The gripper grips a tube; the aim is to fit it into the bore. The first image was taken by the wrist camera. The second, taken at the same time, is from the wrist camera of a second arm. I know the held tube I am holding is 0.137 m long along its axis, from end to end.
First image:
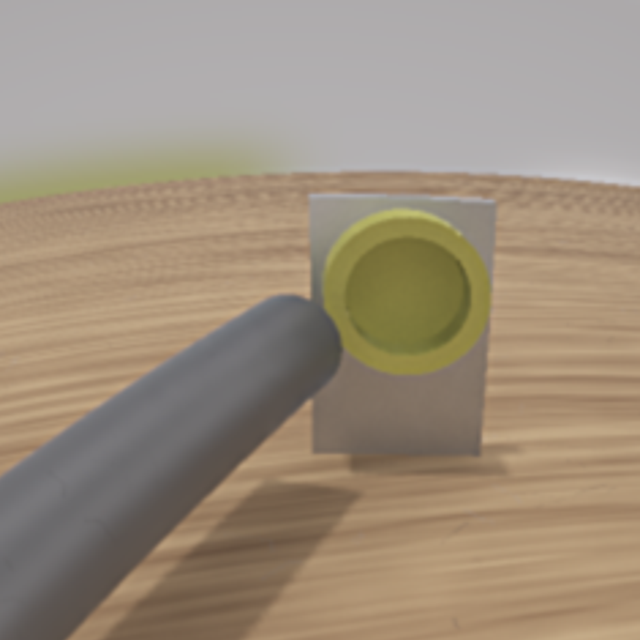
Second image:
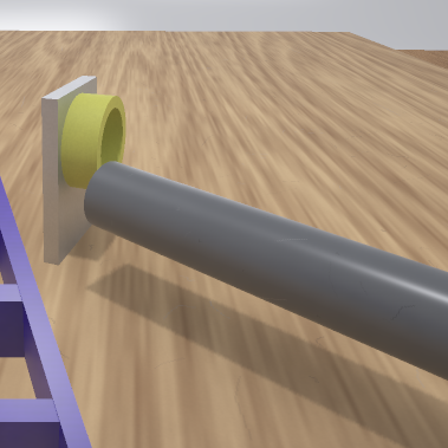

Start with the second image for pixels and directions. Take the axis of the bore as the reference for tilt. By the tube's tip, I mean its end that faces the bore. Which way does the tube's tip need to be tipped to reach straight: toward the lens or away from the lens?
Toward the lens, by 19.3°.
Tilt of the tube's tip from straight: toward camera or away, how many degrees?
Away, 19.3°
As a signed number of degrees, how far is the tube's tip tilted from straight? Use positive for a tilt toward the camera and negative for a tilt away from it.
-19.3°
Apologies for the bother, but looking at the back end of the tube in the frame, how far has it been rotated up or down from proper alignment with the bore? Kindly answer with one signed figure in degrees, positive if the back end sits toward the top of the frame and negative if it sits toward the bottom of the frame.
-9.5°
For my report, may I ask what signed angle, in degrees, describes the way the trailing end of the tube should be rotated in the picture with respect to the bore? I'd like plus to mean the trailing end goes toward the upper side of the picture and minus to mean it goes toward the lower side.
+9.5°
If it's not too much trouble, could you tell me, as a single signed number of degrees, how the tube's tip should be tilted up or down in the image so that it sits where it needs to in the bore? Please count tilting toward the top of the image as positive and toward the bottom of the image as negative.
-9.5°
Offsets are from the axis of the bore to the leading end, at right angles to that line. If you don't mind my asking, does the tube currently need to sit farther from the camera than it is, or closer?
farther
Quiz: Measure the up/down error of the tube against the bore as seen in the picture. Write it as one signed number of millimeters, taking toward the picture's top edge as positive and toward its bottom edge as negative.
-16.8 mm
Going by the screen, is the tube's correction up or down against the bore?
The correction is up on the screen.
